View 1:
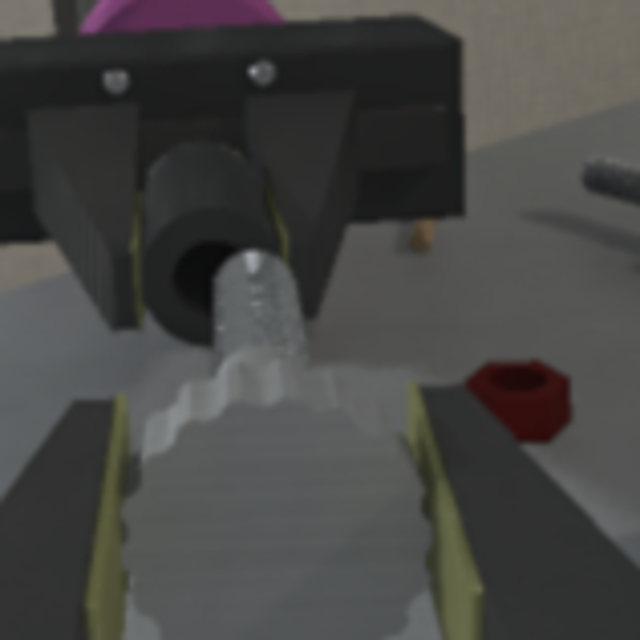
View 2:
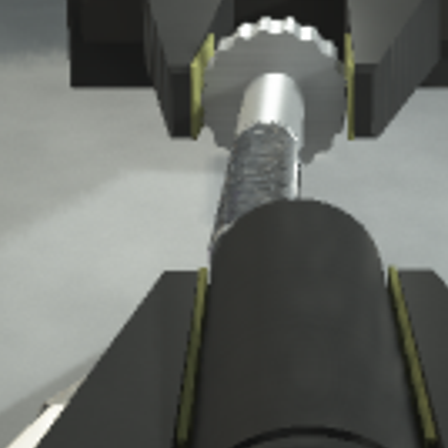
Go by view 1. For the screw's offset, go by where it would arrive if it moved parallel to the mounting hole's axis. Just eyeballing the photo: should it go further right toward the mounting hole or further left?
It should go further left.
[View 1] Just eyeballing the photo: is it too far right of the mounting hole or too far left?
It's too far right.
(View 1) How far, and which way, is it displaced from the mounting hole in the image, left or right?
5.9 mm right
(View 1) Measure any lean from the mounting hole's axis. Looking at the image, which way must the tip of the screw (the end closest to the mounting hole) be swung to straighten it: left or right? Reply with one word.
left
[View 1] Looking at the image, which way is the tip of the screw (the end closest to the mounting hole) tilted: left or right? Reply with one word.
right
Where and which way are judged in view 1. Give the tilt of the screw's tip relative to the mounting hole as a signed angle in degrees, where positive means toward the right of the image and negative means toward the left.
+3°
